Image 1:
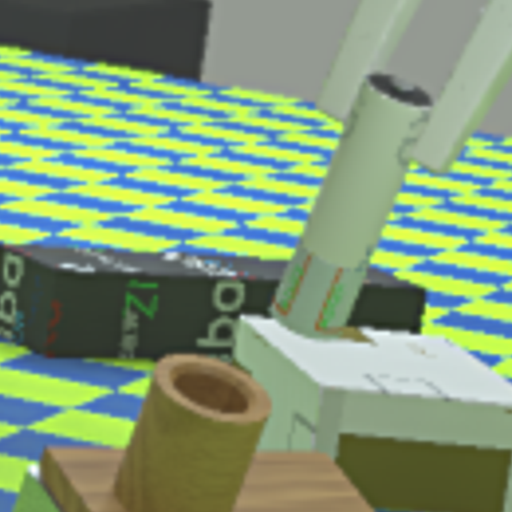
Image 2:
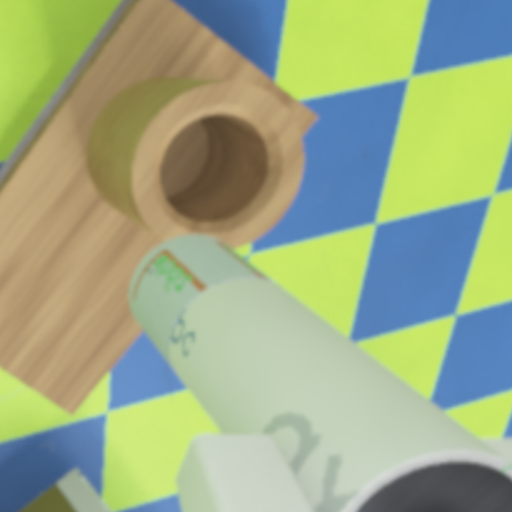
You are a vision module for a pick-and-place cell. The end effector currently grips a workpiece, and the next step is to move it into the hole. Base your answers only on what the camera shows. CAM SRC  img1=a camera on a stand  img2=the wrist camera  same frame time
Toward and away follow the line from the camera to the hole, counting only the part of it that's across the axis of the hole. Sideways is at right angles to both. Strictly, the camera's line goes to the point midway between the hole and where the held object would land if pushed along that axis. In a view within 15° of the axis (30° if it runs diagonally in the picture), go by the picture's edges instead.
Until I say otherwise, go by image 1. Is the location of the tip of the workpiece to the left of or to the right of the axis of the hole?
Right

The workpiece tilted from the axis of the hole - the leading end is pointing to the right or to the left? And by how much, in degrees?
Left, 1°

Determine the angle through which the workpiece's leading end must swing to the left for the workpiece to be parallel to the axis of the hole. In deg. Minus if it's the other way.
-1

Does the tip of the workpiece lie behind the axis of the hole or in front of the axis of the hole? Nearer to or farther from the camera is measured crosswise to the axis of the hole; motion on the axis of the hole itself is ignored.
Behind

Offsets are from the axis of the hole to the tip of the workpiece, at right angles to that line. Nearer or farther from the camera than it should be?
farther

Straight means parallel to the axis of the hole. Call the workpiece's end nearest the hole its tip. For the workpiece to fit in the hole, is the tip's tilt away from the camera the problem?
No

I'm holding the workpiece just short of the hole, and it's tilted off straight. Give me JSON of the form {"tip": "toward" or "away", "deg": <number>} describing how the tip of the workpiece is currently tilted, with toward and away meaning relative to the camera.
{"tip": "toward", "deg": 5}

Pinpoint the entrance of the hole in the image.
(213, 388)

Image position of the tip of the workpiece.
(304, 324)

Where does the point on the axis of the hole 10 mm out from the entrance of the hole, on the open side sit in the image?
(229, 344)

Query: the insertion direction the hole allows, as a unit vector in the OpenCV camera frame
[-0.31, 0.81, 0.49]

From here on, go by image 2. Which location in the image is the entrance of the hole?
(217, 170)

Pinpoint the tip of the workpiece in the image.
(185, 288)

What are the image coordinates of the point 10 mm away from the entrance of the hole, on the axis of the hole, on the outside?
(248, 180)

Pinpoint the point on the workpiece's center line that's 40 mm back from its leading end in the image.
(357, 462)

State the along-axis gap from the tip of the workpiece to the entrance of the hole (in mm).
15 mm

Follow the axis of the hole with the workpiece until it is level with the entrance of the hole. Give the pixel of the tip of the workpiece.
(148, 260)

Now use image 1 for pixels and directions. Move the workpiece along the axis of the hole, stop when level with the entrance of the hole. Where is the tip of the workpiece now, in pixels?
(279, 389)
